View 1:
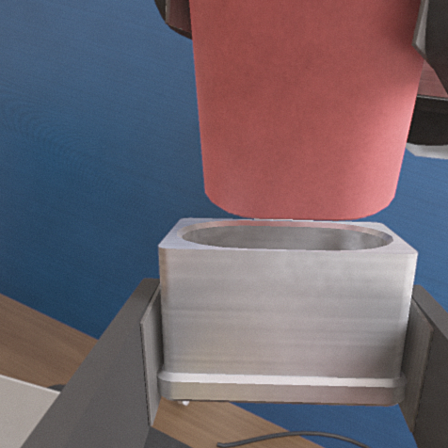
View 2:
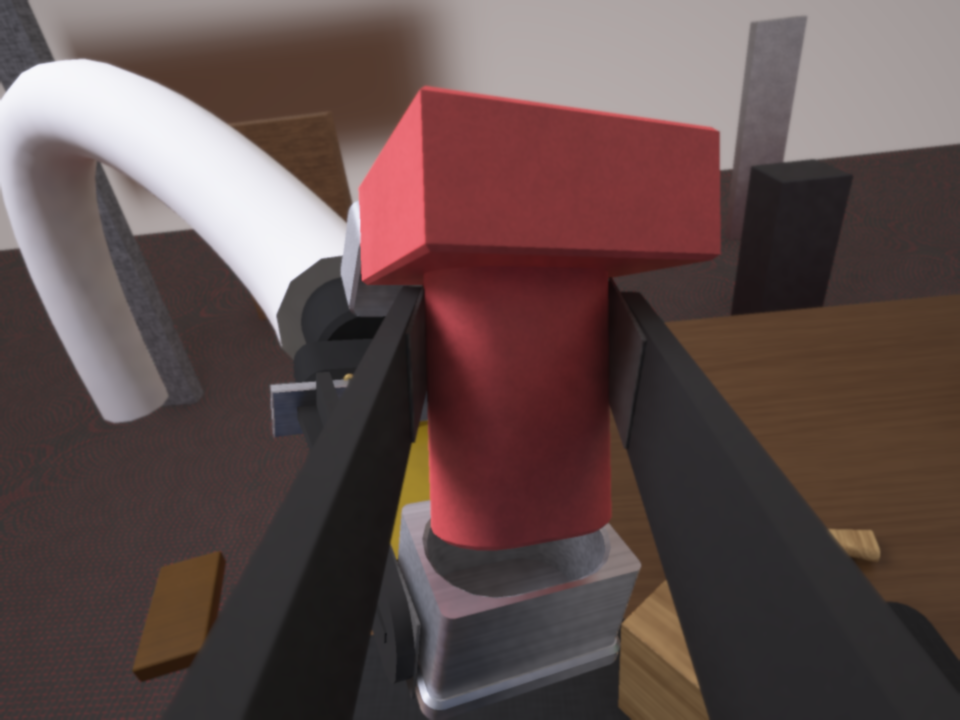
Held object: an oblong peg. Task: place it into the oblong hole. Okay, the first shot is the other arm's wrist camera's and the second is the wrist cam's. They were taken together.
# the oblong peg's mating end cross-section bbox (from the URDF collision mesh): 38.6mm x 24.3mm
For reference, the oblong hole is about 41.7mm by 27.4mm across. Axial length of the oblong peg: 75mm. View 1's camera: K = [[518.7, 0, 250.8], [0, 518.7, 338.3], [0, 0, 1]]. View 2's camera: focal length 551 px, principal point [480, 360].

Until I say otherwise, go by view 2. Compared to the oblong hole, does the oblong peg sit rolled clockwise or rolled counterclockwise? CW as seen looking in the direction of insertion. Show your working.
Across its leading end, its midline runs from [441, 537] to [595, 512]
Matched to the oblong hole, that would run from [442, 538] to [593, 511]
So it's rolled about 2° clockwise
So: clockwise
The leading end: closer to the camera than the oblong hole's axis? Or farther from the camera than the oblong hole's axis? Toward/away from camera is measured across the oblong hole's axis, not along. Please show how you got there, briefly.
View 2: leading end at [522, 524], oblong hole at [518, 536]
View 1: leading end at [298, 189], oblong hole at [284, 233]
Let g be the gap along the axis, d the offset away from view 2's camera, and s the offset to the right in view 2
s ≈ 0.3 mm
In view 2 it looks 2.5 mm out along the axis: 0.73 g + 0.68 d = 2.5
In view 1 it looks 9.0 mm out along the axis: 0.98 g - 0.16 d + 0.1 s = 9.0
Solving: g = 8.3 mm, d = -5.2 mm
So: closer
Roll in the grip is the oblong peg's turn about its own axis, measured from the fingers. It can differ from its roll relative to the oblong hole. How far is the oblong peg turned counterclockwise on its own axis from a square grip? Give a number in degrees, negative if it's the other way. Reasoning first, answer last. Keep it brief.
Across its leading end, its midline runs from [441, 537] to [595, 512]
Square in the fingers, that would run from [437, 525] to [608, 522]
So it's rolled about 23° counterclockwise
So: 23
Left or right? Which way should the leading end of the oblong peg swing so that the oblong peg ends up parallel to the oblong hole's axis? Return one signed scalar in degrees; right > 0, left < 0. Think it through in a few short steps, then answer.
Leading end at [522, 524]
50 mm back along its center line: [517, 284]
If it were straight, that would be at [569, 300]
The difference has a component of 59.2 px left
At about 5.35 px/mm, that's 59.2 / 5.35 = 11.1 mm
Its rear end leans asin(11.1 / 50) = 13° that way, so its leading end points right
So: -13
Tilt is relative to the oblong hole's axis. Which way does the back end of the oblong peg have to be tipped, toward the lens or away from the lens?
Toward the lens
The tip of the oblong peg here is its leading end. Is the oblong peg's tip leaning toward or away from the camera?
It's leaning toward the camera.
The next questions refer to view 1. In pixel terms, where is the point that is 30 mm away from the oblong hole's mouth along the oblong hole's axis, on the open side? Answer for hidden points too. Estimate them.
[291, 68]
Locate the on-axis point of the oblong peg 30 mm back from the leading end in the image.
[309, 25]
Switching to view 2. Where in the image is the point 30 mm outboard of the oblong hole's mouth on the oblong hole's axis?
[541, 424]
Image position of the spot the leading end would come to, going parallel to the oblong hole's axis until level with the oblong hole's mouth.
[516, 553]
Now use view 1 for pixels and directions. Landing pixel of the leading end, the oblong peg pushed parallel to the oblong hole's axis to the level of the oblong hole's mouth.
[296, 229]
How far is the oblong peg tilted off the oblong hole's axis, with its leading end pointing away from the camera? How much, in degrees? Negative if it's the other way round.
25
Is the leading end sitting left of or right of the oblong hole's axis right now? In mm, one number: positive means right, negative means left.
2.4
